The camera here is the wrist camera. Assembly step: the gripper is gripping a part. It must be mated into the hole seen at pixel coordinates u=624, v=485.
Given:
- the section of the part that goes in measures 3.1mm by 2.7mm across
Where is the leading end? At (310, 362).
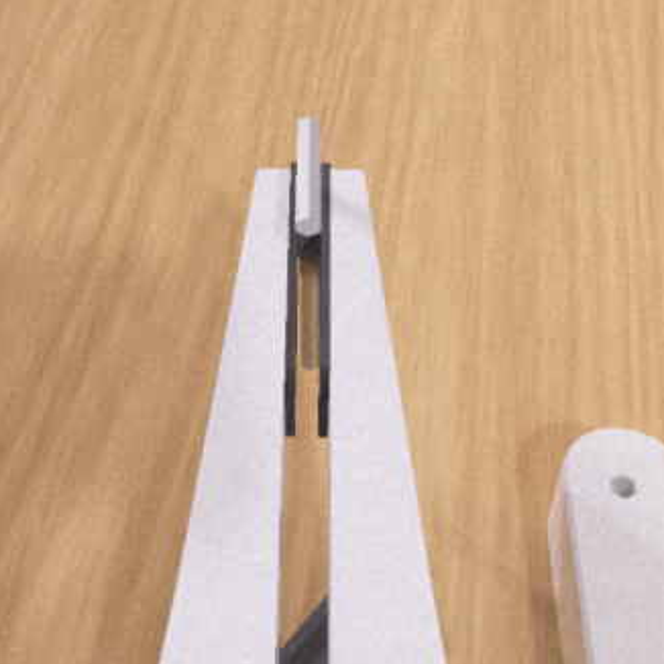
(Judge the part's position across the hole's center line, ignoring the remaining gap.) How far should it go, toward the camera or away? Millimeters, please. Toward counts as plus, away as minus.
+9.5 mm
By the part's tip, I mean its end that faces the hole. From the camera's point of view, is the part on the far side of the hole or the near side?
The far side
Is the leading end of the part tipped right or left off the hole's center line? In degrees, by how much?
right, 0.8 deg
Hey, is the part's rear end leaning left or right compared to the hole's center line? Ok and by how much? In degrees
left, 0.8 deg
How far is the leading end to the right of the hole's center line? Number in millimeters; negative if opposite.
-43.3
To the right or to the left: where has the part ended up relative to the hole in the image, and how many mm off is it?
To the left, 43.3 mm
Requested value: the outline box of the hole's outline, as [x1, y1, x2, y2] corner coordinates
[611, 474, 637, 497]
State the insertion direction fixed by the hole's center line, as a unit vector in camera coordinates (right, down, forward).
[0.00, 0.71, 0.70]
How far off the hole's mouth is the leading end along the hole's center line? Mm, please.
1.6 mm
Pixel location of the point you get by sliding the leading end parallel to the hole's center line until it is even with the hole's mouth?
(310, 369)
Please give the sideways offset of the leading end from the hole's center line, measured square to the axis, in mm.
44.3 mm
